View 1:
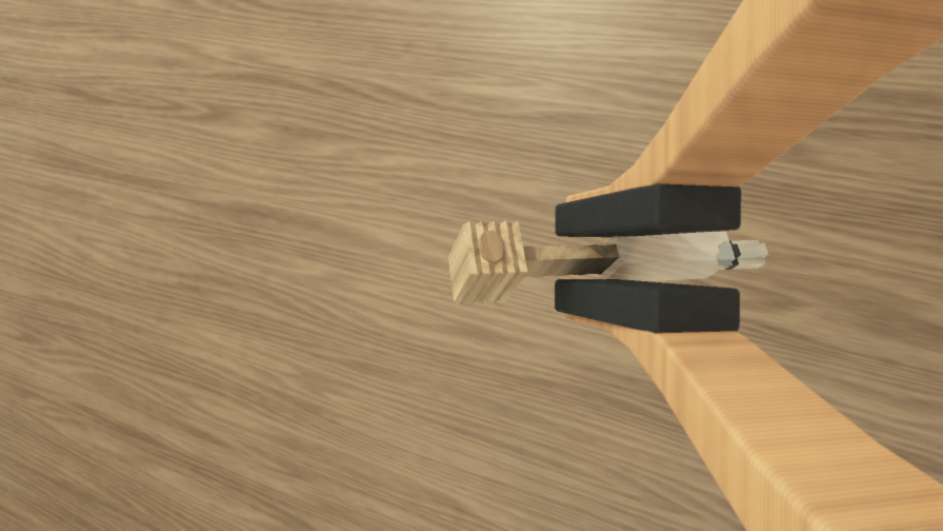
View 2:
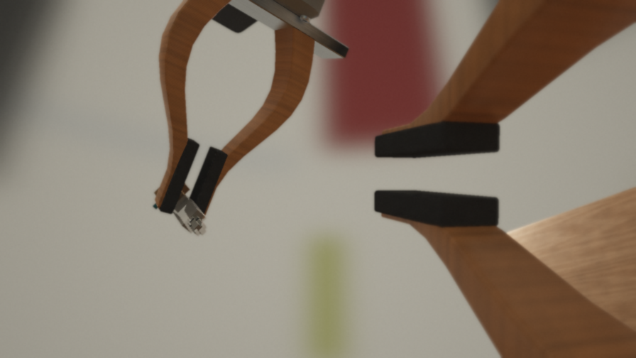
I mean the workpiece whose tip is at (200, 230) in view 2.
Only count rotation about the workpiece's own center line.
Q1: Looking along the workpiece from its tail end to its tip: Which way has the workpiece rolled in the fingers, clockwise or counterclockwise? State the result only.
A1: Counterclockwise
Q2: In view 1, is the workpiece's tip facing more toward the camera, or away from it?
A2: Away
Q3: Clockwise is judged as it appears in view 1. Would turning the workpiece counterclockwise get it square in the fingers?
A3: No
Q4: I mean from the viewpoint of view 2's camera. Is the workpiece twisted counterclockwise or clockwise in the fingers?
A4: Clockwise
